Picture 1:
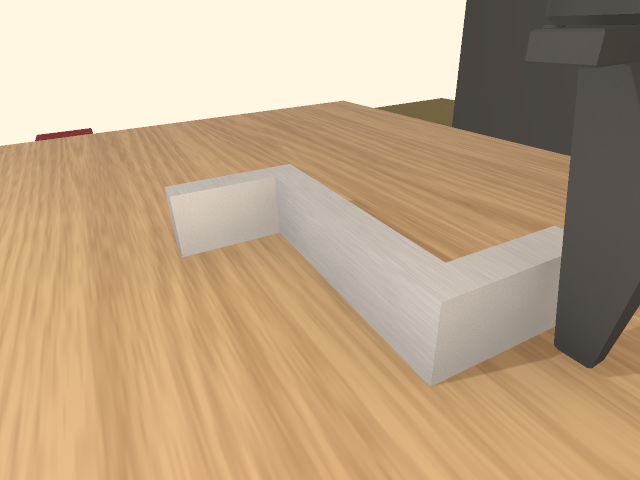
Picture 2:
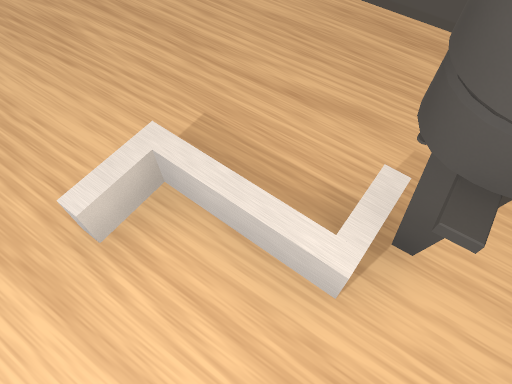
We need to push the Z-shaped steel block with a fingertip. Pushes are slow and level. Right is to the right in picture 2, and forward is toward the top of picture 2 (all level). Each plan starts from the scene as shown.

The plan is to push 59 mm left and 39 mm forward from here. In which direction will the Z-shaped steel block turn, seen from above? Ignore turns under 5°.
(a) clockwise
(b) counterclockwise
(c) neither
b

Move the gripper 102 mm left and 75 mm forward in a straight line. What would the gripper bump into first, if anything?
The Z-shaped steel block

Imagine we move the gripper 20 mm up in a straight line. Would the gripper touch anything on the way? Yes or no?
No

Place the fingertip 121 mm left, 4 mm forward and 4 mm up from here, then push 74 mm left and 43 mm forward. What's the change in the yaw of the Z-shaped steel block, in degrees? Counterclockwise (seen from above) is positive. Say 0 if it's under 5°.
-7

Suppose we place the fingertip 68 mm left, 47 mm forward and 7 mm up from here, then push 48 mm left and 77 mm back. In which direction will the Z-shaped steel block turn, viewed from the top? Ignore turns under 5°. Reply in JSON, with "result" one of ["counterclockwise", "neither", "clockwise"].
{"result": "clockwise"}

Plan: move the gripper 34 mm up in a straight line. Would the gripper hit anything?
No

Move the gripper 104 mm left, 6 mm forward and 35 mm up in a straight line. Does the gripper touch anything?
Yes.

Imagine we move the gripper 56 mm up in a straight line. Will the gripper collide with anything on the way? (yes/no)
no

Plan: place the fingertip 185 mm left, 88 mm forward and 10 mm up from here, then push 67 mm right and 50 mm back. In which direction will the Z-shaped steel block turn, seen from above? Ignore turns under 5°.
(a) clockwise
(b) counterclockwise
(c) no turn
c

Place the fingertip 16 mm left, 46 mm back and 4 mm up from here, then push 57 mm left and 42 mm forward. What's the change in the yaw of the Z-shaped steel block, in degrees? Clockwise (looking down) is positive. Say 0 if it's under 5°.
0

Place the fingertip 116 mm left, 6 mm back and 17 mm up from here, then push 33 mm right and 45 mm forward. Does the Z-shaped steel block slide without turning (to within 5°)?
Yes.

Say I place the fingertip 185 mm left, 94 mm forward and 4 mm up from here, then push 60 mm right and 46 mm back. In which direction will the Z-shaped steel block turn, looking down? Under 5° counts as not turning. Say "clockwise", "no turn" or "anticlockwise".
no turn

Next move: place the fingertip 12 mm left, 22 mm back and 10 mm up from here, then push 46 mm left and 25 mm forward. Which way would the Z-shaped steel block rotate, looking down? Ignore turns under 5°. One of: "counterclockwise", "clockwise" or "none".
none

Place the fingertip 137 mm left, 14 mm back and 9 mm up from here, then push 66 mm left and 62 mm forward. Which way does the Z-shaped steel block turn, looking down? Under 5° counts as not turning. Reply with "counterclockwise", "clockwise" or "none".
clockwise
